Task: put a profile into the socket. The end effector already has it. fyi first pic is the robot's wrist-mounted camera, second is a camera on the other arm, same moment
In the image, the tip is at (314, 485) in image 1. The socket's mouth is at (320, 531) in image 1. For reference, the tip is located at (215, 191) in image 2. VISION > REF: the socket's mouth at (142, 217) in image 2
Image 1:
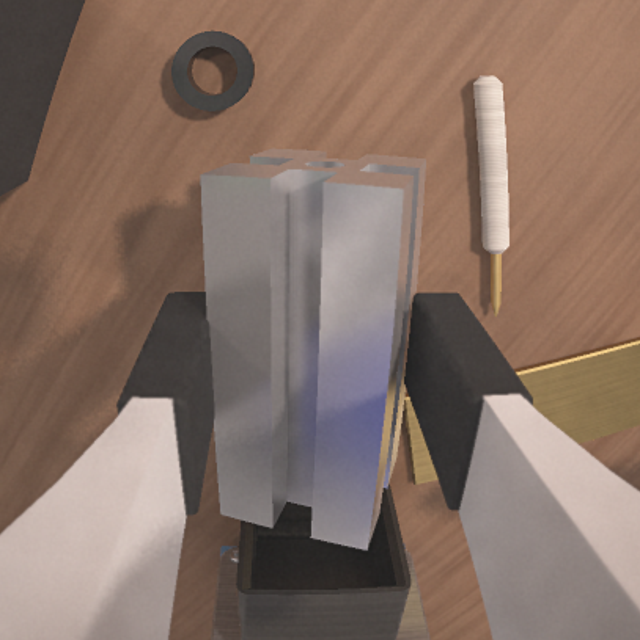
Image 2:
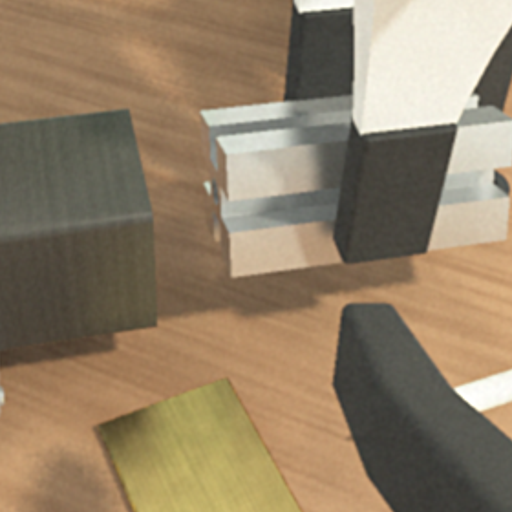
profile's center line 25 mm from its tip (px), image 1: (318, 386)
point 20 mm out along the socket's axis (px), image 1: (325, 468)
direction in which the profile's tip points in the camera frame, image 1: [0.00, 0.92, 0.38]
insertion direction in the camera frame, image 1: [0.00, 0.92, 0.40]
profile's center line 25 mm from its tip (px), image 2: (317, 178)
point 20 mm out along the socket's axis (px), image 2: (226, 205)
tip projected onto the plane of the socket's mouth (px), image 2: (140, 201)
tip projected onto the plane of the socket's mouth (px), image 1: (311, 540)
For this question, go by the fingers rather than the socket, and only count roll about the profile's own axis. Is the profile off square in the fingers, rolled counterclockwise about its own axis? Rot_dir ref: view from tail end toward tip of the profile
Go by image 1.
no
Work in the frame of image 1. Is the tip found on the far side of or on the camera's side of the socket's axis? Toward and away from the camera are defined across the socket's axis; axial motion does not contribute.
camera's side
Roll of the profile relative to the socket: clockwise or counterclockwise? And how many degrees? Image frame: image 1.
20° clockwise
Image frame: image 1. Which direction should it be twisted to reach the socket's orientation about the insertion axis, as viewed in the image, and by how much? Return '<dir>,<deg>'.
counterclockwise,20
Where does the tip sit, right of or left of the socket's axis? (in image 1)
left
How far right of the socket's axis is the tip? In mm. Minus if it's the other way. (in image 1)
-2.1
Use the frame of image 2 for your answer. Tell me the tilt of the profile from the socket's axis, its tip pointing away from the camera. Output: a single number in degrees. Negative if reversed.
-1
